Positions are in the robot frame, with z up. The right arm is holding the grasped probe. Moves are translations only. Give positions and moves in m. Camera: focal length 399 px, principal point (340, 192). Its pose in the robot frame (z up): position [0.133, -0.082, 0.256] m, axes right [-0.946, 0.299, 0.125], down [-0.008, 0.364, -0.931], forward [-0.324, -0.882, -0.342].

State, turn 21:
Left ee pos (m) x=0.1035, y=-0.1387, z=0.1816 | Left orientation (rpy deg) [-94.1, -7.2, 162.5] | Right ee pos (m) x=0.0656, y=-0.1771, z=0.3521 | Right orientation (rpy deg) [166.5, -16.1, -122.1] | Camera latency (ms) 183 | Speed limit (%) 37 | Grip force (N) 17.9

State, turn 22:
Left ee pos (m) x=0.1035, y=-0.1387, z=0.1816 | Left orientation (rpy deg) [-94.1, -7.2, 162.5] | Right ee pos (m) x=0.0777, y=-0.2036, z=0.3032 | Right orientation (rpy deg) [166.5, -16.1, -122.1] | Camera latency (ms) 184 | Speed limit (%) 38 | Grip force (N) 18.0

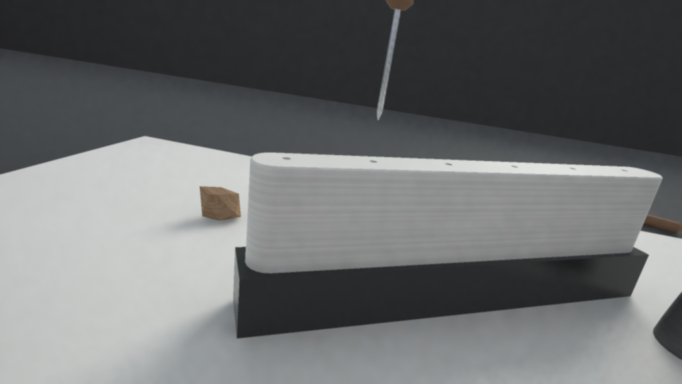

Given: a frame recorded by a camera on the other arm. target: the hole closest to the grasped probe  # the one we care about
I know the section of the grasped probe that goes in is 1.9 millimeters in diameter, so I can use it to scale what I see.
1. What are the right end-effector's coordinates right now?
x=0.0777, y=-0.2036, z=0.3032
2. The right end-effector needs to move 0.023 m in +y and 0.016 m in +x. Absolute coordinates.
x=0.0937, y=-0.1806, z=0.3032
